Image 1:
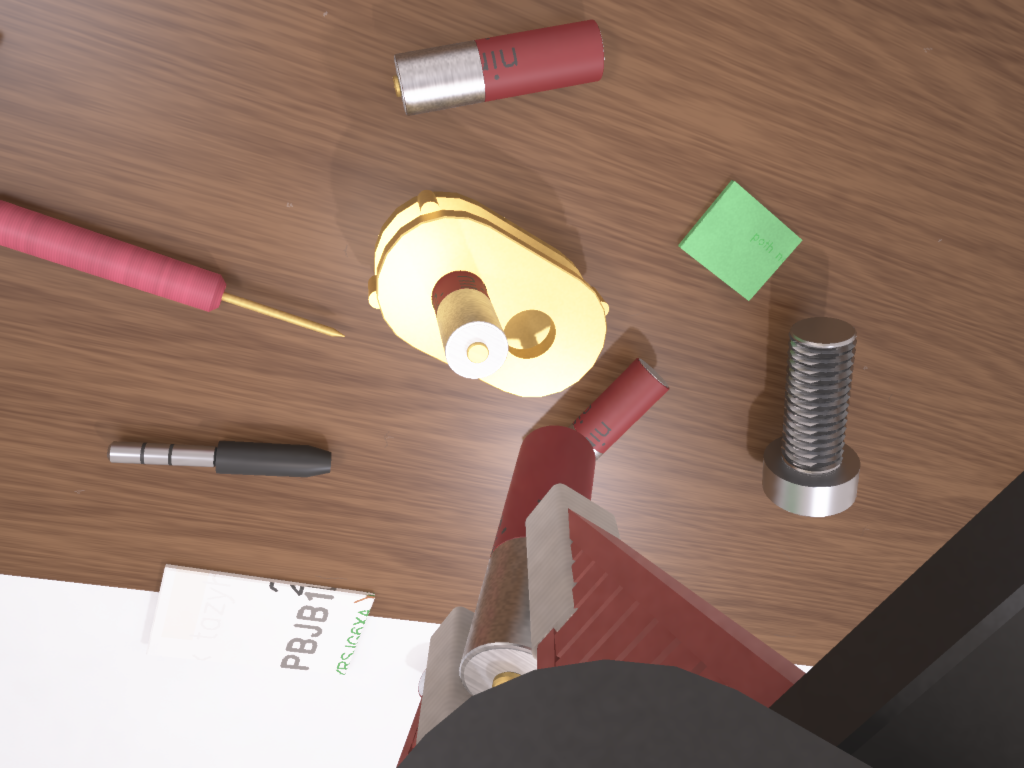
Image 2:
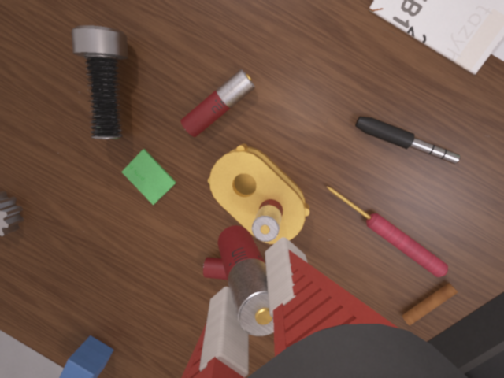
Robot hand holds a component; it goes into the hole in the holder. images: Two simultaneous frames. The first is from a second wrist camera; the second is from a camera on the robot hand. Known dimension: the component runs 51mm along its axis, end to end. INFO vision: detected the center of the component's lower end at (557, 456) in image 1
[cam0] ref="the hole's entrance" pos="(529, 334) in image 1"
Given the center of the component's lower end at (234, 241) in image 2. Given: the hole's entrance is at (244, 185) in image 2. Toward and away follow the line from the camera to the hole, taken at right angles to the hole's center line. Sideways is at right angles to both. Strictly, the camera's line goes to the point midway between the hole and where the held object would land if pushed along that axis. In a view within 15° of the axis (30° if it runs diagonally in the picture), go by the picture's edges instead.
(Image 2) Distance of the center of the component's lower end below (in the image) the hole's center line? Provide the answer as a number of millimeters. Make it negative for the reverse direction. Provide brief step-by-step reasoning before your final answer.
Tip at (234, 241), hole at (244, 185)
Gap along the axis ≈ 67.0 mm
Pushed straight in, it lands at (256, 199)
Its miss has a component of 13.2 px toward the bottom of the picture
Scale that way ≈ 1.6 px/mm
Offset = 13.2 / 1.6 = 8.2 mm
=> 8.2

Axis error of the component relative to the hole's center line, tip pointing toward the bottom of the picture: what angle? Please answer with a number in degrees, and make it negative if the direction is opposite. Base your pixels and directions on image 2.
-2
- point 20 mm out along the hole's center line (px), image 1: (546, 368)
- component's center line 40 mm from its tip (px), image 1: (524, 622)
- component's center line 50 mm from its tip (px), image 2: (263, 314)
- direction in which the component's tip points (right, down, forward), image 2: [-0.21, -0.26, 0.94]
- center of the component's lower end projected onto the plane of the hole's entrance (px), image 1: (497, 313)
